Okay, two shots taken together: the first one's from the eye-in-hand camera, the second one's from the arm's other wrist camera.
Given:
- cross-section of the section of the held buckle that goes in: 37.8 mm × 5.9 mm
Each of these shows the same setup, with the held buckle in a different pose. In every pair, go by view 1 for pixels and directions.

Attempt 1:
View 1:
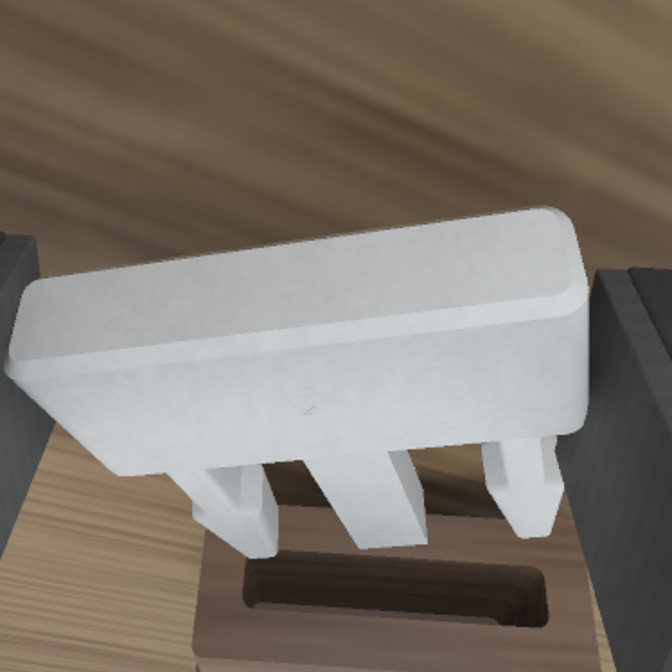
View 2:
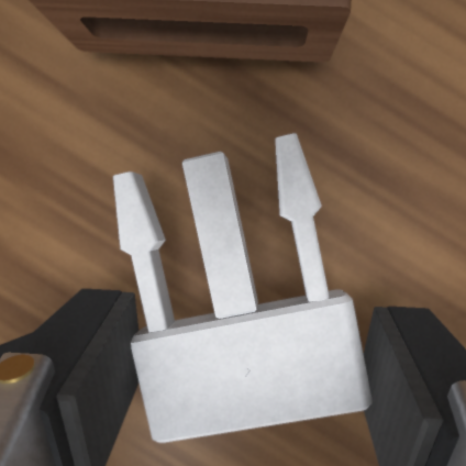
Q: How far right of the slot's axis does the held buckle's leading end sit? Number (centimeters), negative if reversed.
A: -0.23

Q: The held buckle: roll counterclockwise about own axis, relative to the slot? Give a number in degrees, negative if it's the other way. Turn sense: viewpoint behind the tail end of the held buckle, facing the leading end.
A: 3

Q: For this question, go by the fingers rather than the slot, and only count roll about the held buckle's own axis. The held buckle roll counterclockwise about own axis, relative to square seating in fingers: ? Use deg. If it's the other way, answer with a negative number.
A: 3
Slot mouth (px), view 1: (394, 587)

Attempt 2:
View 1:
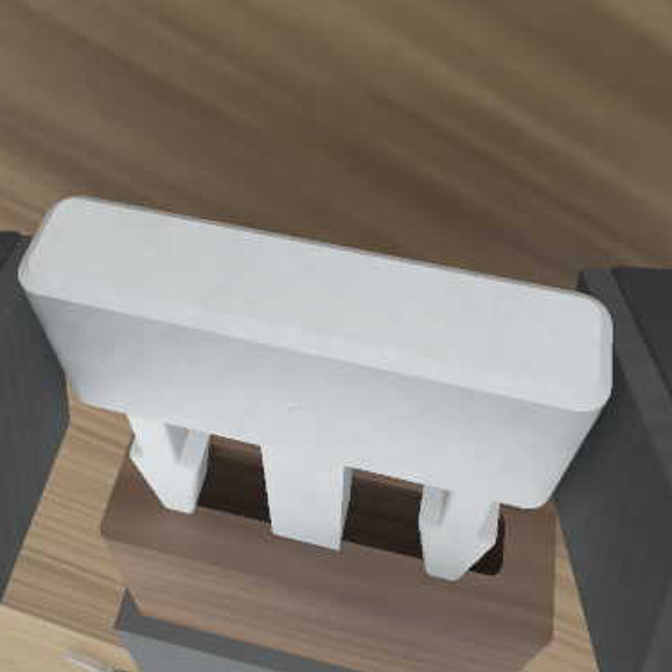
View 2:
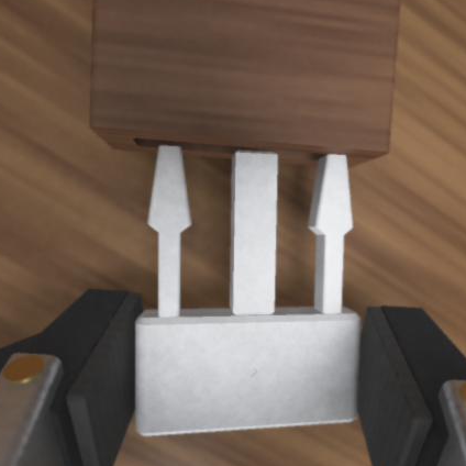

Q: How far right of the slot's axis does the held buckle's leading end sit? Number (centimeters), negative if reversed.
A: -0.22

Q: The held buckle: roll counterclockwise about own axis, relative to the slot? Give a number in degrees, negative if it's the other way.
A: -1

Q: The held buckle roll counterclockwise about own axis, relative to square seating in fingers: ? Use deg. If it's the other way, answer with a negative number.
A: -11
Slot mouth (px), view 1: (333, 504)

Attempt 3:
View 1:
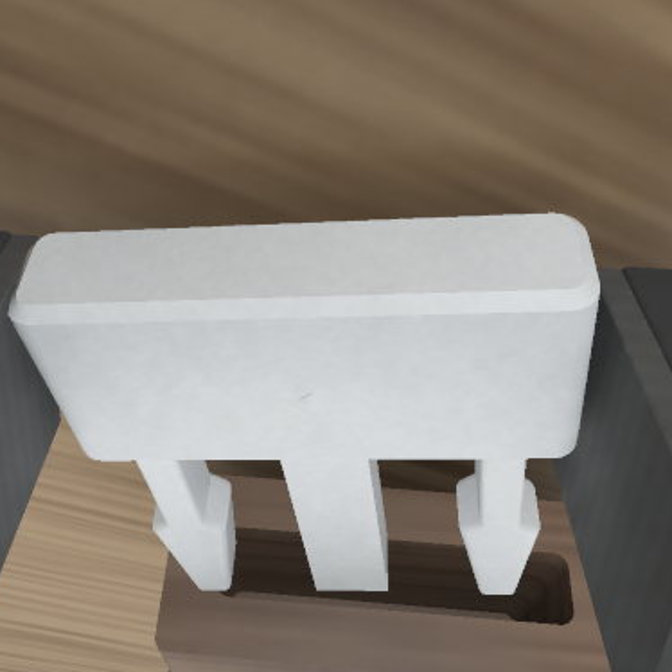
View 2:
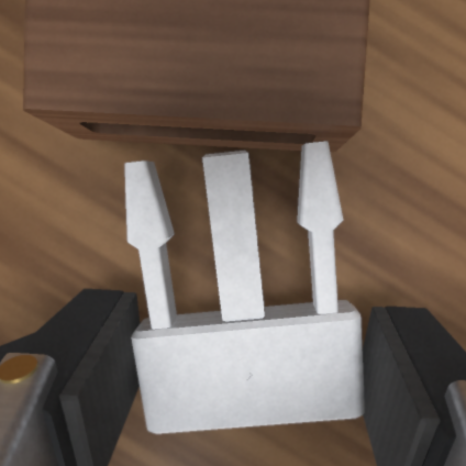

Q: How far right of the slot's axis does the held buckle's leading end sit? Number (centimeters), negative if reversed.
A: -0.47

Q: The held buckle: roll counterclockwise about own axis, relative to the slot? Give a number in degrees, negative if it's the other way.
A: 1

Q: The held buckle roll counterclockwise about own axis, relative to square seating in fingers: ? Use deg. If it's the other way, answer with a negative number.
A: -1
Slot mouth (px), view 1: (393, 574)
